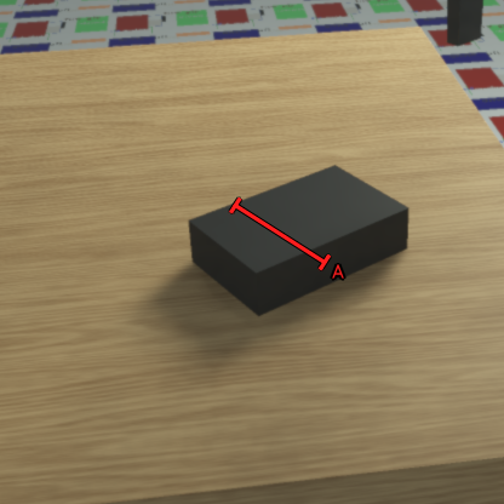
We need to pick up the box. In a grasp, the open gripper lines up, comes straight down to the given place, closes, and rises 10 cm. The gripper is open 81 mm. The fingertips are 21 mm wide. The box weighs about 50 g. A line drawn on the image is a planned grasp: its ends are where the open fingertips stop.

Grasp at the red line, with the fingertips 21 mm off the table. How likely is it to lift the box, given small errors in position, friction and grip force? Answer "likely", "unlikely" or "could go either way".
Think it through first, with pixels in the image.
Open fingertips: (235, 205) and (324, 262)
Way in: clear.
The fingers overlap it by 7 mm from their tips.
Width at the pads: 68 mm
Once gripped, the pads press on it head-on.
Weight: about 50 g
Center of mass: (299, 234), 15 mm horizontally from the middle of where it's gripped
The pads can hold that.
Answer: likely
